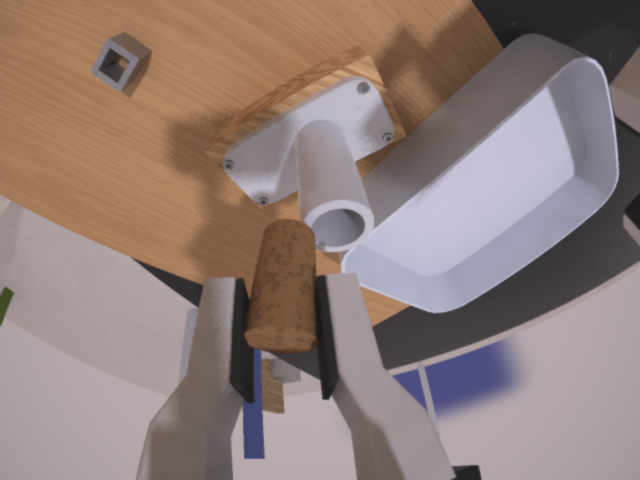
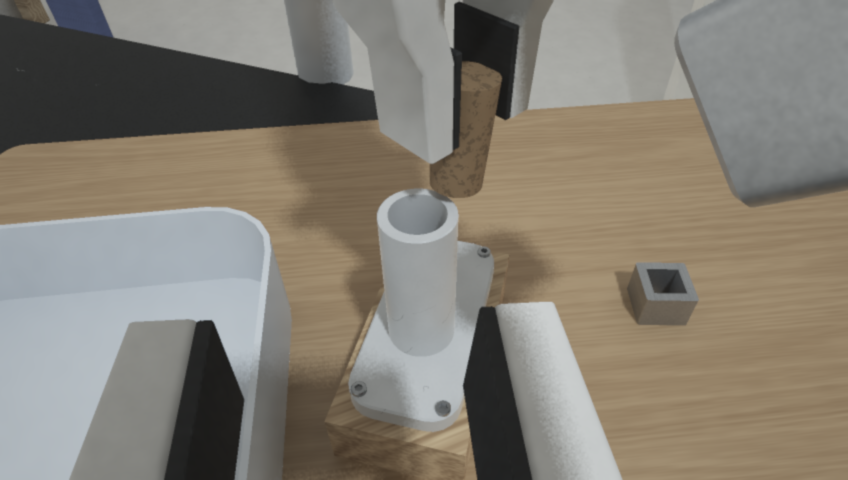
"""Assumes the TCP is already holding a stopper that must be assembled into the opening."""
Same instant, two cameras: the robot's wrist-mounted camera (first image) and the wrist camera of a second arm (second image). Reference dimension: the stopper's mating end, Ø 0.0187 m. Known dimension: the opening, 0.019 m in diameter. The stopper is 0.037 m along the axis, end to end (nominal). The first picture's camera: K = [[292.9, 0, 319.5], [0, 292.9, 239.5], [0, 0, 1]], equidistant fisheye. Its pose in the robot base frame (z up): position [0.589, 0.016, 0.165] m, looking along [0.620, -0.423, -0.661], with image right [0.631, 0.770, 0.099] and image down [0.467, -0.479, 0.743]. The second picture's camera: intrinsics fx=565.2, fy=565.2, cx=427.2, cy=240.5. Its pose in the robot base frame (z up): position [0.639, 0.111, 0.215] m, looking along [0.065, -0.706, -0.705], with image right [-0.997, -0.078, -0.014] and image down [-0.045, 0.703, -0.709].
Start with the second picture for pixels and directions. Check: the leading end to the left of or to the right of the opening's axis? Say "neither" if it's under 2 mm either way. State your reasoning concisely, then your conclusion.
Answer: Leading end at [455, 182], opening at [417, 213]
Gap along the axis ≈ 3.1 mm
Pushed straight in, it lands at [455, 189]
Its miss has a component of 38.1 px right
Scale that way ≈ 3.12 px/mm
Offset = 38.1 / 3.12 = 12.2 mm
So: Right
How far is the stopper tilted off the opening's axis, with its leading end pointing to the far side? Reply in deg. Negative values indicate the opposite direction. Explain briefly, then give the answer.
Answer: If it were straight, the stopper would be seen about 51° from end-on
It's seen about 56° from end-on
Its back end leans 56 - 51 = 5° to the far side, so its leading end points to the near side
So: -5
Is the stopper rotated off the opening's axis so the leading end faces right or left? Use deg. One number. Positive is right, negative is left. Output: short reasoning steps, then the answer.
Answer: Leading end at [455, 182]
30 mm back along its center line: [464, 96]
If it were straight, that would be at [458, 100]
The difference has a component of 6.9 px right
At about 3.47 px/mm, that's 6.9 / 3.47 = 2.0 mm
Its back end leans asin(2.0 / 30) = 4° that way, so its leading end points left
So: -4
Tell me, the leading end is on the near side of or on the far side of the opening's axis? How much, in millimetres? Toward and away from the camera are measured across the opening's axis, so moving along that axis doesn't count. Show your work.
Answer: The second picture: leading end at [455, 182], opening at [417, 213]
The first picture: leading end at [289, 237], opening at [338, 229]
Let g be the gap along the axis, d the offset away from the second picture's camera, and s the offset to the right in the second picture
s ≈ 12.2 mm
In the second picture it looks 9.7 mm out along the axis: 0.74 g + 0.67 d - 0.03 s = 9.7
In the first picture it looks -16.5 mm across the axis (right is positive): -0.84 d - 0.54 s = -16.5
Solving: g = 2.9 mm, d = 11.8 mm
So: Far side, 11.8 mm
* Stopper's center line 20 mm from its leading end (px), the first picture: [284, 288]
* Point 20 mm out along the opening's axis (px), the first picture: [347, 276]
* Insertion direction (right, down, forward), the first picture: [-0.10, -0.74, 0.66]
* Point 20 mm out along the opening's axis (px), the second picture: [415, 162]
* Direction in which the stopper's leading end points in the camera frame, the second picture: [-0.05, 0.76, 0.65]
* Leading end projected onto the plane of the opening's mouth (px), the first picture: [288, 230]
